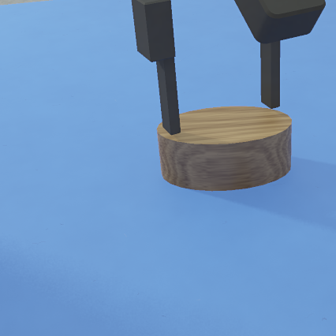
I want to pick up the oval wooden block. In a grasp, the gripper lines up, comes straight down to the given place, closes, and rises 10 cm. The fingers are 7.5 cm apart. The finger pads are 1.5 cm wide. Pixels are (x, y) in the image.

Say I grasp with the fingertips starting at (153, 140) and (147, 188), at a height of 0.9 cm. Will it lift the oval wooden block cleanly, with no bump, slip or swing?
No.
